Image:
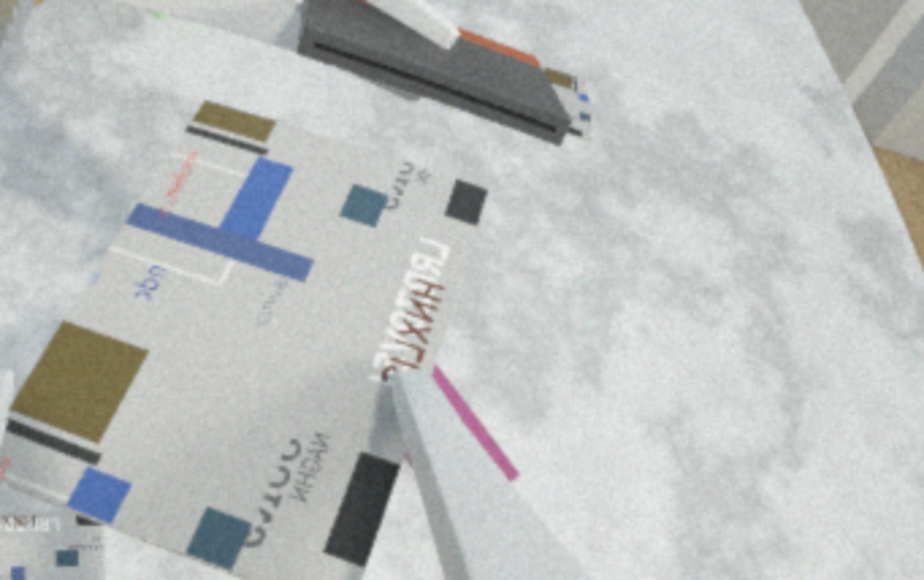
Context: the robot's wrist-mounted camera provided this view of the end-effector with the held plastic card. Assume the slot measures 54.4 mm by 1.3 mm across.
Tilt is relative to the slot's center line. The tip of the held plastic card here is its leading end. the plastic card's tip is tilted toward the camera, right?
yes
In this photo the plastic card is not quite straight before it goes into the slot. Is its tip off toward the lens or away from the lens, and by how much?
Toward the lens, 13.3°
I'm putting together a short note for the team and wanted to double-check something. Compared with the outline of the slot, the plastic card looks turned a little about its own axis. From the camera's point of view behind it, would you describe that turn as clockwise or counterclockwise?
Counterclockwise
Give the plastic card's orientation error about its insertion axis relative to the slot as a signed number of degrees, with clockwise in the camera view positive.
-8.0°
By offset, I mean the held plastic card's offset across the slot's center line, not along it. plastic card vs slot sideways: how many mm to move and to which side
19 mm, right
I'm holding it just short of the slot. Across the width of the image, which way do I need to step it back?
To the right.
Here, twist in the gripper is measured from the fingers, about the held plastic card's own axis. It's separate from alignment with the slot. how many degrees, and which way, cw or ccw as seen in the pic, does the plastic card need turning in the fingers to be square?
3.3° ccw
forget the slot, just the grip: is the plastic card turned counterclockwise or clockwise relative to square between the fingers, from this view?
clockwise
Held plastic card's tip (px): (344, 143)
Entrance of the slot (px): (438, 86)
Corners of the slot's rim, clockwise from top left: (319, 43), (552, 126), (550, 131), (317, 48)
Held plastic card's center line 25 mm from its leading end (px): (301, 233)
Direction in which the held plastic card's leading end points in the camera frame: [0.37, -0.74, 0.56]
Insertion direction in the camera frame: [0.11, -0.57, 0.81]
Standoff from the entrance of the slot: 32 mm
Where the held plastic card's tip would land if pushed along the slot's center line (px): (343, 86)
